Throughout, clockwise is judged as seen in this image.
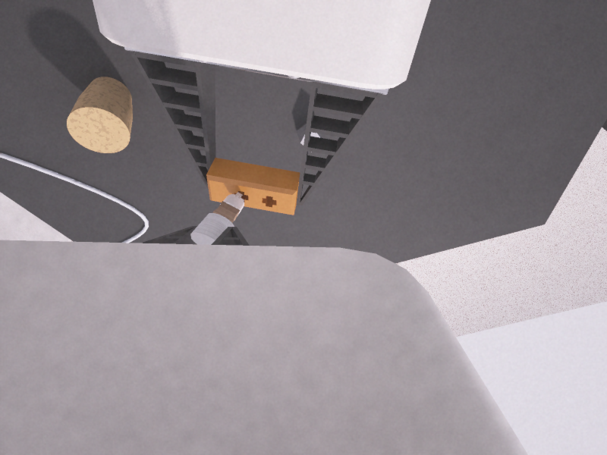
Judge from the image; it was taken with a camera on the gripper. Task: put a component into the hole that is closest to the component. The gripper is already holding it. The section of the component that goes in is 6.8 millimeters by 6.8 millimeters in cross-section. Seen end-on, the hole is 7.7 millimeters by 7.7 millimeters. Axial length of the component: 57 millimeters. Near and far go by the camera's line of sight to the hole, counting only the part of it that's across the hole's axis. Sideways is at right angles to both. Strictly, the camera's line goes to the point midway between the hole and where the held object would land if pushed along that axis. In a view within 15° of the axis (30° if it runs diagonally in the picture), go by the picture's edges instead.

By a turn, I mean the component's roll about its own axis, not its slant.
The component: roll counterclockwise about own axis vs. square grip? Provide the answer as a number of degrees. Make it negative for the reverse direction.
-29
